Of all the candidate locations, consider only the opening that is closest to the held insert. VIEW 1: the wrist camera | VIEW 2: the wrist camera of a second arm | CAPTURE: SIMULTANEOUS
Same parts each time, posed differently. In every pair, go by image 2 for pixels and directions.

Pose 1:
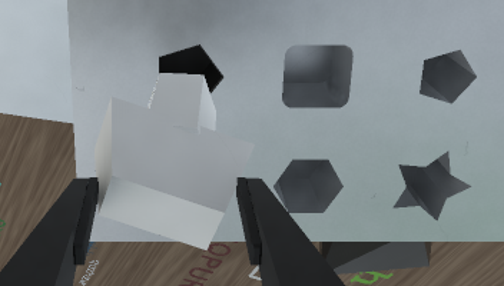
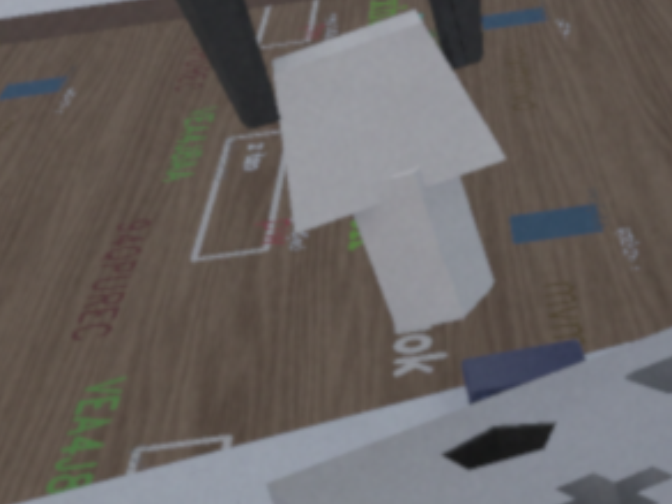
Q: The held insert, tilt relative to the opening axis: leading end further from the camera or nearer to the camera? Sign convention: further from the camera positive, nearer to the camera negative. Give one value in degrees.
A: +10

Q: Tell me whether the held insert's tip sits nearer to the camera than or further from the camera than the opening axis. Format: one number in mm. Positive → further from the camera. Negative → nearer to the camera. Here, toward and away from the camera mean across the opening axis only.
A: +2

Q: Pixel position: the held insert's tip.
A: (440, 304)

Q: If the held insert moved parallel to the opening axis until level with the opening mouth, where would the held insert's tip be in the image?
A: (479, 444)

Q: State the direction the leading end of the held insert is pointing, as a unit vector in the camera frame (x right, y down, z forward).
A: [0.29, 0.80, 0.53]

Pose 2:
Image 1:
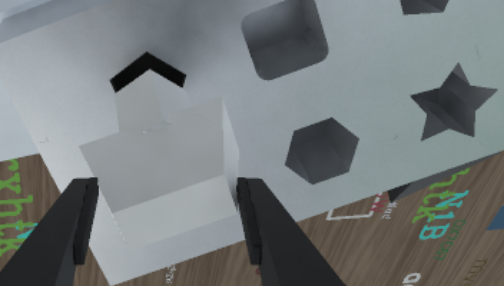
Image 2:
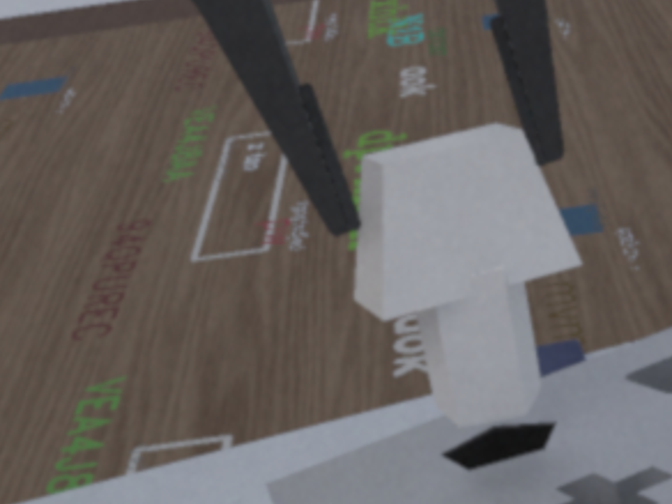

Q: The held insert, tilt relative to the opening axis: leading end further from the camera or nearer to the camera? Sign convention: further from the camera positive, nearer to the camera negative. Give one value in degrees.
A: +4

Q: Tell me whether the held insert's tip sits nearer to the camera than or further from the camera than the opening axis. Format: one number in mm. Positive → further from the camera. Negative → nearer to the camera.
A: 0

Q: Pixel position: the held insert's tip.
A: (490, 405)

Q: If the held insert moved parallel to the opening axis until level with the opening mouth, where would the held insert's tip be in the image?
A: (500, 444)

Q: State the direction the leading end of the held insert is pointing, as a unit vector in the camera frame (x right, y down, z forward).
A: [0.16, 0.88, 0.44]

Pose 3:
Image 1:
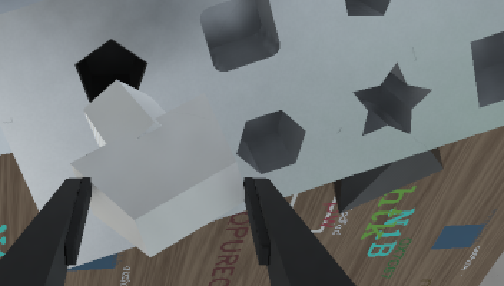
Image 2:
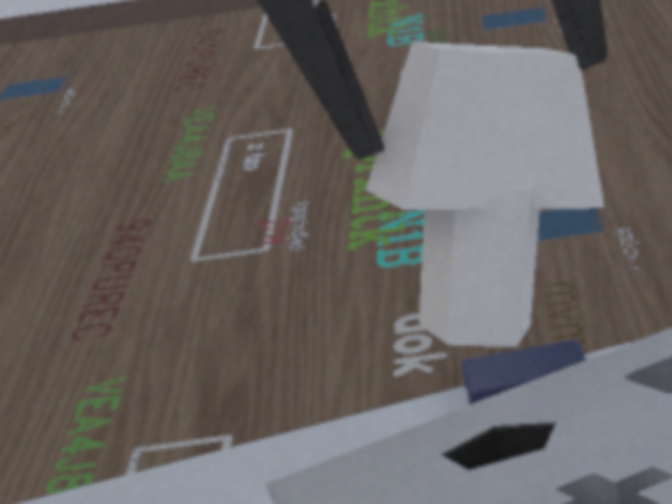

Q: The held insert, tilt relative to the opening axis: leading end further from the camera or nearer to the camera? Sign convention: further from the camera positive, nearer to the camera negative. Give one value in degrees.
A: +2

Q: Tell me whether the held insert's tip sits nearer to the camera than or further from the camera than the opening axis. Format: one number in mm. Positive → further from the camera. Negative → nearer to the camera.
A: -2

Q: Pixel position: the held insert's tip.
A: (476, 333)

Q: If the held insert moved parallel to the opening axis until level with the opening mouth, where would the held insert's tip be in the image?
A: (507, 446)

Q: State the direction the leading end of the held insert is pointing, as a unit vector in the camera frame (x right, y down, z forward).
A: [-0.08, 0.92, 0.39]

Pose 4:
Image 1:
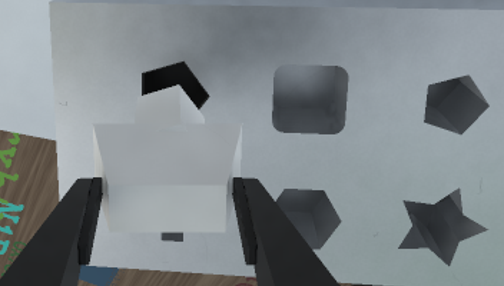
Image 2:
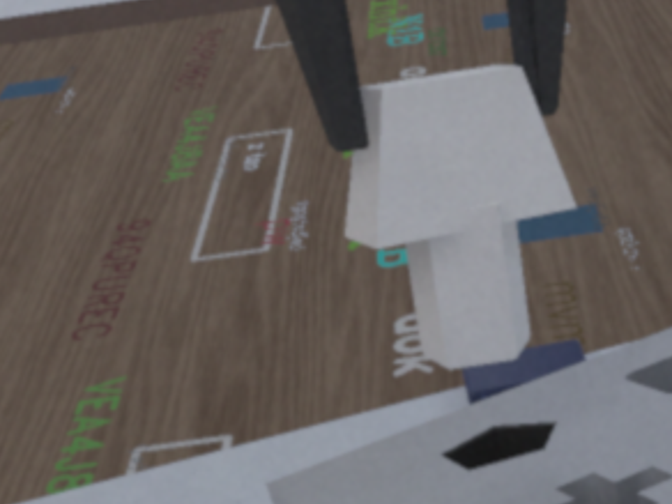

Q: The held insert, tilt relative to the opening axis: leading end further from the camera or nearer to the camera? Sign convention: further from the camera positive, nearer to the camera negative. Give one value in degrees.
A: +1

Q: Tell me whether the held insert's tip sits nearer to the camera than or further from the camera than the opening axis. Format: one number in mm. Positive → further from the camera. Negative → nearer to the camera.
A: 0

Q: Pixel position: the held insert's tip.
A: (478, 352)

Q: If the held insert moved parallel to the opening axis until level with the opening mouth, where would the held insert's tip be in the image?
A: (503, 443)

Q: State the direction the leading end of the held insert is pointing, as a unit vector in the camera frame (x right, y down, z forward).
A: [0.12, 0.91, 0.39]

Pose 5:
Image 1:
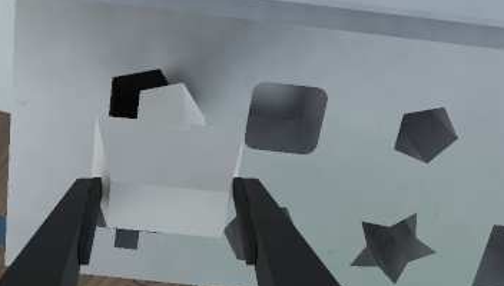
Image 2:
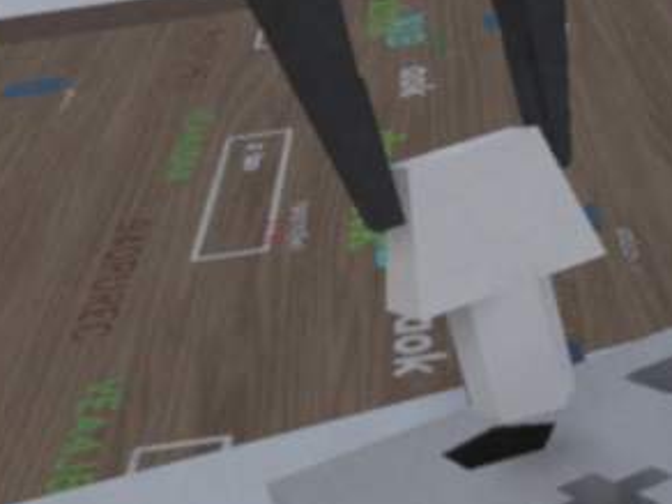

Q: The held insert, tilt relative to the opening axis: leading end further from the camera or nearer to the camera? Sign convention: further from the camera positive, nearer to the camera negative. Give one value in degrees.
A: 0

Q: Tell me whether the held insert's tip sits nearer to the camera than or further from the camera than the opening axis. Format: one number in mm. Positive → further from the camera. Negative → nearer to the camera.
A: +3

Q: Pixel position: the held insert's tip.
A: (527, 403)

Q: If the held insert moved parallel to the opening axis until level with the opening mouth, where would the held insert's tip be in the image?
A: (534, 429)

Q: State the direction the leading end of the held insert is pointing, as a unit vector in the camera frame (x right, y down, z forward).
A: [0.25, 0.89, 0.38]

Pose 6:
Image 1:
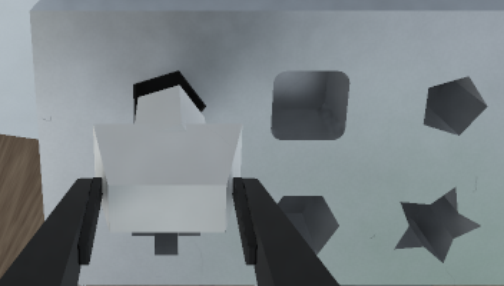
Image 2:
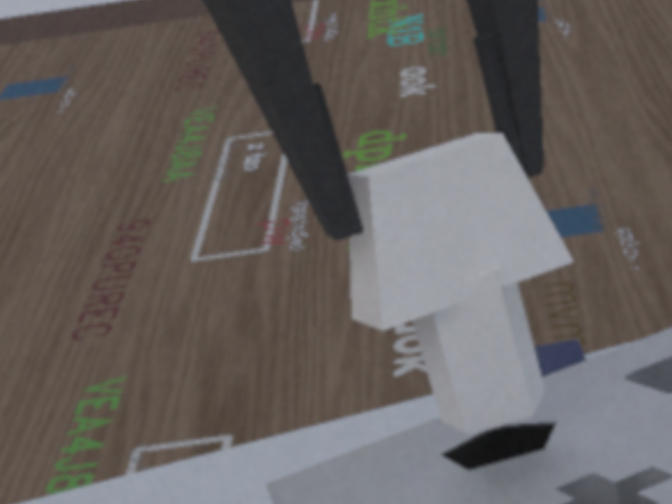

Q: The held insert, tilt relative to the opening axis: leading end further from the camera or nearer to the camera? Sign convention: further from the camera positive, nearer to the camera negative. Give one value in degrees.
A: 0

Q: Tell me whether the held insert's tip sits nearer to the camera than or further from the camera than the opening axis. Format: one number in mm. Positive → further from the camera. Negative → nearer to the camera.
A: 0

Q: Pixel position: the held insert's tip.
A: (495, 413)

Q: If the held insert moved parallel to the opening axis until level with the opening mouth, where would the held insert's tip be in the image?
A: (504, 443)

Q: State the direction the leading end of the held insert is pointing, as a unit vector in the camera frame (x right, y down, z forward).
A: [0.25, 0.89, 0.38]
